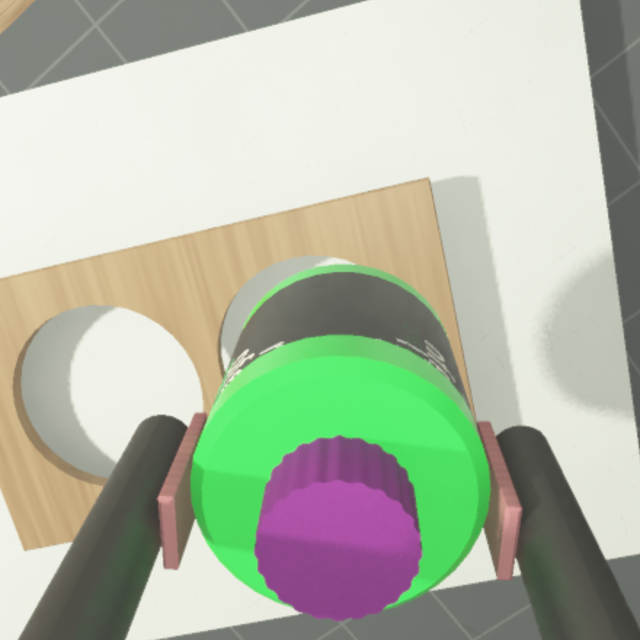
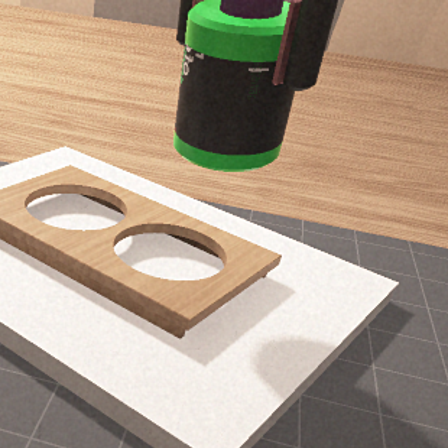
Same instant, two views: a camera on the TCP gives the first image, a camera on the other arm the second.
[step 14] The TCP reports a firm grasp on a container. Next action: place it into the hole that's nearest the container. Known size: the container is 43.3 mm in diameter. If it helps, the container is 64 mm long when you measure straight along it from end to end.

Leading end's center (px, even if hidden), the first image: [343, 365]
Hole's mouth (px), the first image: [315, 354]
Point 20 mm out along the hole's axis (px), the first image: [310, 376]
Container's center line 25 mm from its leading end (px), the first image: [342, 419]
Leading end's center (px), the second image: [225, 149]
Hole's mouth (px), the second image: [169, 249]
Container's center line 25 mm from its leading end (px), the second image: [236, 88]
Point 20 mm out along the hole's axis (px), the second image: [177, 210]
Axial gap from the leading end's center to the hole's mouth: 49 mm
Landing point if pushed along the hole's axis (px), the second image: [200, 253]
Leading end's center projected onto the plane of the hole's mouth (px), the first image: [350, 313]

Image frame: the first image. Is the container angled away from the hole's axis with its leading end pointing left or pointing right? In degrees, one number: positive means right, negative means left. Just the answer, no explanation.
-1.4

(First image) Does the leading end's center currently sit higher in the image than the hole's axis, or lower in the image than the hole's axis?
Higher

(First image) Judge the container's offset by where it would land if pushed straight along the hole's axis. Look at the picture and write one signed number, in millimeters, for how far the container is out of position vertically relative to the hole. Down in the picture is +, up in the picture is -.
-11 mm

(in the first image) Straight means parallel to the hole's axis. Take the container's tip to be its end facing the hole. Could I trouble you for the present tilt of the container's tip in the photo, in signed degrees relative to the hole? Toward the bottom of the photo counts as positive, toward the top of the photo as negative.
-6.0°

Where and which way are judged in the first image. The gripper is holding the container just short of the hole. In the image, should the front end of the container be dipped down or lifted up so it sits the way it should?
down

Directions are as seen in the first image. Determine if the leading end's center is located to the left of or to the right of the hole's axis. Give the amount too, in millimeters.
9 mm right

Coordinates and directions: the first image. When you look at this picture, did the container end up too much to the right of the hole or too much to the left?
right

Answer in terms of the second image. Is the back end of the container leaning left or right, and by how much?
Left, 3.0°

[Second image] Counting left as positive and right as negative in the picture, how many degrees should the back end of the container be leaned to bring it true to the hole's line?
-3.0°

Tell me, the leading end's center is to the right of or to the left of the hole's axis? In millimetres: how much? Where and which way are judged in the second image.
14 mm right
